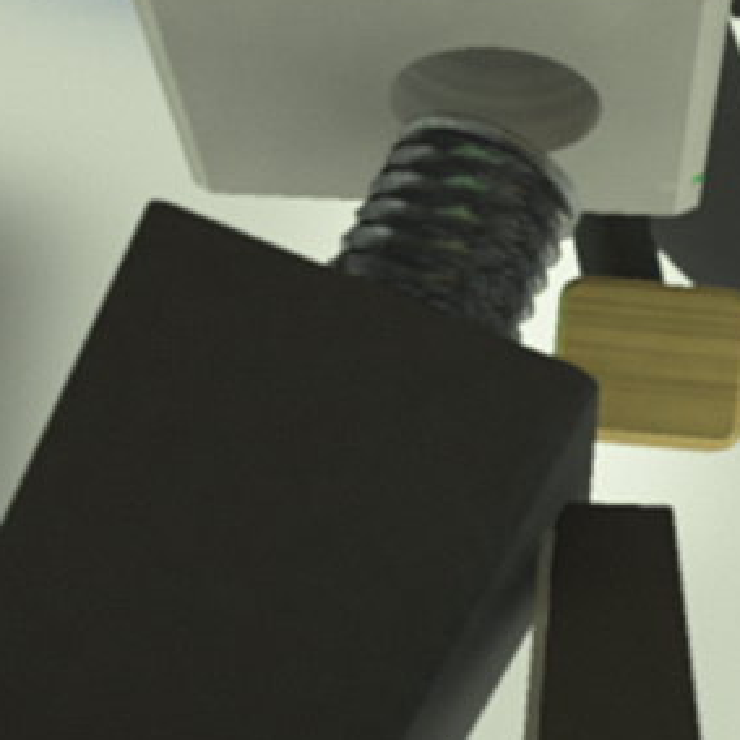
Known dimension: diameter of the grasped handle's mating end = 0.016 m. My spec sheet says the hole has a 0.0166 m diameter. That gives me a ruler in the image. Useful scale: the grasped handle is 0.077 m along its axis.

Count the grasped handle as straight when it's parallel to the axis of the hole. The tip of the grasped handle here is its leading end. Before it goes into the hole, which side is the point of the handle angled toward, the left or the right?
It's angled toward the right.
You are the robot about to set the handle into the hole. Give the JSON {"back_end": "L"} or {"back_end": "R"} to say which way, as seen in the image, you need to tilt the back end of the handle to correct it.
{"back_end": "R"}
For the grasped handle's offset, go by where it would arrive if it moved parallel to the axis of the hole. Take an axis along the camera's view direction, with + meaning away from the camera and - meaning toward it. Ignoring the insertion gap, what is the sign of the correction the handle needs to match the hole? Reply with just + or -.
-
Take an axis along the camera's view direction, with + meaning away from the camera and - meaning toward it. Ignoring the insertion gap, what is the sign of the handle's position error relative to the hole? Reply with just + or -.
+
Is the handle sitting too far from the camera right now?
Yes
